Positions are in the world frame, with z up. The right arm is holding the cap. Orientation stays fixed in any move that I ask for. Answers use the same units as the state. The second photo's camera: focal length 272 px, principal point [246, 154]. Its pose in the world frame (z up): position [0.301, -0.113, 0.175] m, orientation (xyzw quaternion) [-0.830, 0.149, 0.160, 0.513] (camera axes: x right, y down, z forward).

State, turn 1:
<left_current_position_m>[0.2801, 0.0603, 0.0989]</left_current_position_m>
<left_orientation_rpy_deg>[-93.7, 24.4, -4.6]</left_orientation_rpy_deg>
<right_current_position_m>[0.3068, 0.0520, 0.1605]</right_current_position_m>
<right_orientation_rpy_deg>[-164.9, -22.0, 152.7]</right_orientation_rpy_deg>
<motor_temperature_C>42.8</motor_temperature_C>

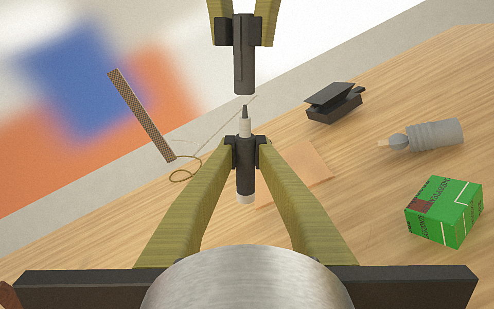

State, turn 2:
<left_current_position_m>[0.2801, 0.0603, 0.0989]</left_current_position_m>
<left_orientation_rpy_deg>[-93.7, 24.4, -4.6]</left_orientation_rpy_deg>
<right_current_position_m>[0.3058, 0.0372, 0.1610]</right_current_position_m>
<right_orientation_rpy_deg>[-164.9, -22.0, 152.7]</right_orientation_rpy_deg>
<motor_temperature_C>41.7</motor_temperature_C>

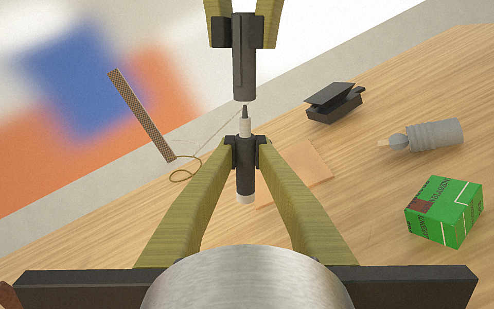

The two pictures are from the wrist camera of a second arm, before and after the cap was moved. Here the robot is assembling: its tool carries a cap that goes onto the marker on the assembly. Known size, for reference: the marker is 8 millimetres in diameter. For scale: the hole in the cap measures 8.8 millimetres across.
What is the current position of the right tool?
[0.3058, 0.0372, 0.1610]
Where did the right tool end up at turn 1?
[0.3068, 0.0520, 0.1605]
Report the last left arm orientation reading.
[-93.7, 24.4, -4.6]
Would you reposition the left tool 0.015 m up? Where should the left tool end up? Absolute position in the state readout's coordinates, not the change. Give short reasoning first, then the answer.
Now at [0.2801, 0.0603, 0.0989]
Move by [0.0000, 0.0000, 0.0150]
x: 0.2801 + 0.0000 = 0.2801
y: 0.0603 + 0.0000 = 0.0603
z: 0.0989 + 0.0150 = 0.1139
So: [0.2801, 0.0603, 0.1139]
